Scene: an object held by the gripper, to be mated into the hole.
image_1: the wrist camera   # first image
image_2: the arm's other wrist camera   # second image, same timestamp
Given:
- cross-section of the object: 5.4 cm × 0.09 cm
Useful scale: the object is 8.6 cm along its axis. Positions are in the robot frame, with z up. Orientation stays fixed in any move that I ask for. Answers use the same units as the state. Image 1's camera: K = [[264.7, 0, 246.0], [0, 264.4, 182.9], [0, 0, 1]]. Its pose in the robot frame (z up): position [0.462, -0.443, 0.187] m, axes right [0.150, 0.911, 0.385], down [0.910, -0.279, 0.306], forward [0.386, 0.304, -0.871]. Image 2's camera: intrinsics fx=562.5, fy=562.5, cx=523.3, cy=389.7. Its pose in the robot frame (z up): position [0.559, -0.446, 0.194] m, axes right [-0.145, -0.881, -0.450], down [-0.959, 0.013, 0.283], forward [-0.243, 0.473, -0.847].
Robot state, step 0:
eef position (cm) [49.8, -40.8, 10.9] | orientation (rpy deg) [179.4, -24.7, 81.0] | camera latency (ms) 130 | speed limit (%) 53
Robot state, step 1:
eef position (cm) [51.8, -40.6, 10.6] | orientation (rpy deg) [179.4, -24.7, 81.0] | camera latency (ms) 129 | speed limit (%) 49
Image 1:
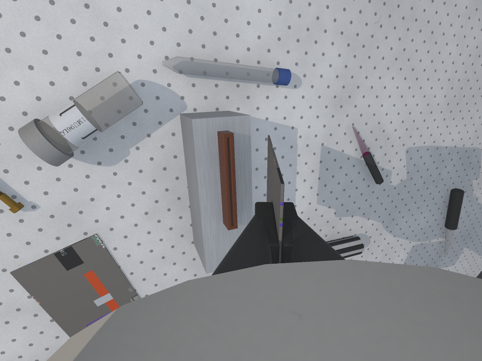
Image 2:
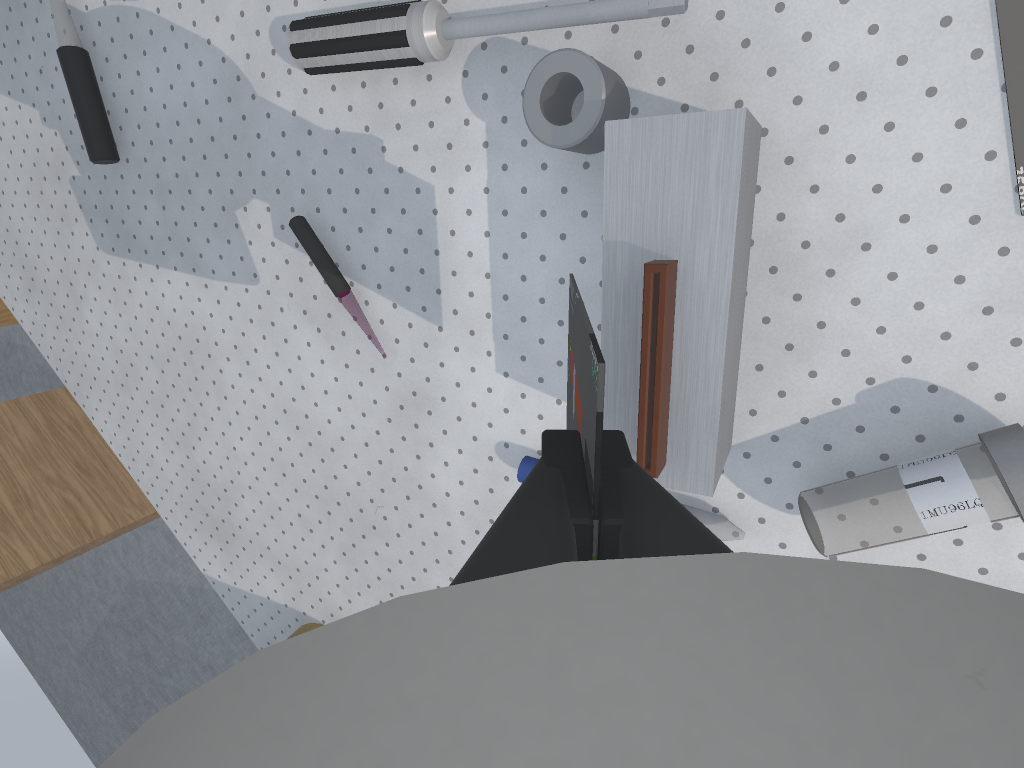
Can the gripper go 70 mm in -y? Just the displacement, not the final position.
[0.0, -7.0, 0.0]

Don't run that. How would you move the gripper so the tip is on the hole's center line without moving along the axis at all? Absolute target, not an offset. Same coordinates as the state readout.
[51.5, -42.8, 10.6]

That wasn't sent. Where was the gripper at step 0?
[49.8, -40.8, 10.9]

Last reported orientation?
[179.4, -24.7, 81.0]

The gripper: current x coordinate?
51.8 cm
